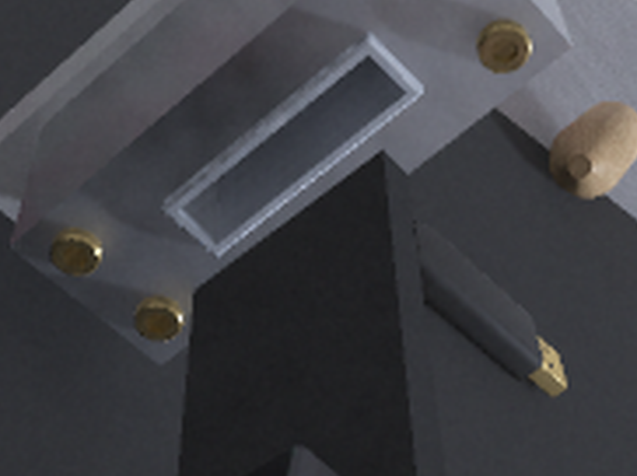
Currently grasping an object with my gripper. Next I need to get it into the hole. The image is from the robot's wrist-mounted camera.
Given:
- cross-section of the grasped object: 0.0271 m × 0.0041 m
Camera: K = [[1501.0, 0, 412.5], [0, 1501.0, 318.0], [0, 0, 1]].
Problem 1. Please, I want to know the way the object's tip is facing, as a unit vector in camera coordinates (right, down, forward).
[-0.07, -0.59, 0.81]
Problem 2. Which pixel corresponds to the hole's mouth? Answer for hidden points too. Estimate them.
(289, 153)
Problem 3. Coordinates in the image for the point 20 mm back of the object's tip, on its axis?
(299, 344)
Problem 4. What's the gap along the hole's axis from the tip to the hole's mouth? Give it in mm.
10.7 mm
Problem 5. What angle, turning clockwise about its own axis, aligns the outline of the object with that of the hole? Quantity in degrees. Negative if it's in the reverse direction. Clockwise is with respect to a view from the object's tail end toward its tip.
-2
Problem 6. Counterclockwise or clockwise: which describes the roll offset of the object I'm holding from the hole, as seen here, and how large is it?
Clockwise, 2°.
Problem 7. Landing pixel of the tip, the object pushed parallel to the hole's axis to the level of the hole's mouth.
(297, 181)
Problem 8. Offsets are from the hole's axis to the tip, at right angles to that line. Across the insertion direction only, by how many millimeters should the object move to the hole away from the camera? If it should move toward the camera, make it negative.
-3.6 mm
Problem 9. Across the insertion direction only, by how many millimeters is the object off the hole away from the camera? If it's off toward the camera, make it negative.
+3.6 mm
